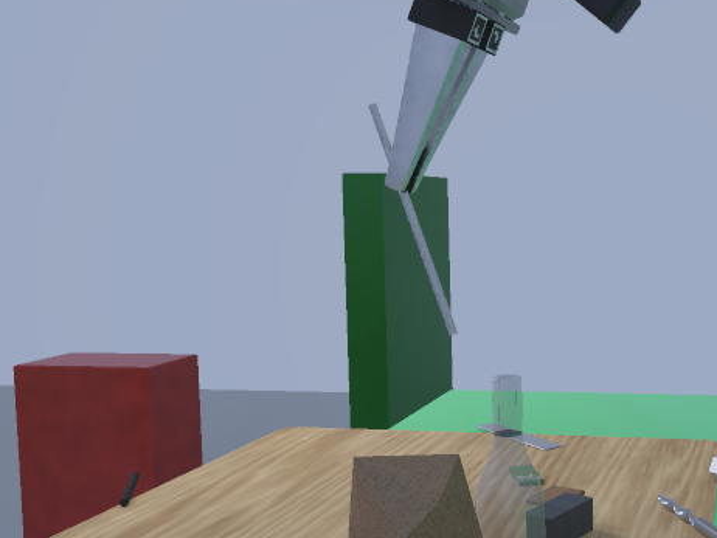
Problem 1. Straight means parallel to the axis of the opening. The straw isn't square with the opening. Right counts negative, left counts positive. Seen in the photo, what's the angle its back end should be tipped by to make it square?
-18°
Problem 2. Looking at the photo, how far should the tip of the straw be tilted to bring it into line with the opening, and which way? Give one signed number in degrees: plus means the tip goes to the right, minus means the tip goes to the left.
-18°
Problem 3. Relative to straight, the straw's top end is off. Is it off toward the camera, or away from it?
away
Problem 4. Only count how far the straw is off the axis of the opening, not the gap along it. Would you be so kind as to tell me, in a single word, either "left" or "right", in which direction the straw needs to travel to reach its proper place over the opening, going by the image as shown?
right
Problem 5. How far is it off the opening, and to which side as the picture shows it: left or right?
28 mm to the left
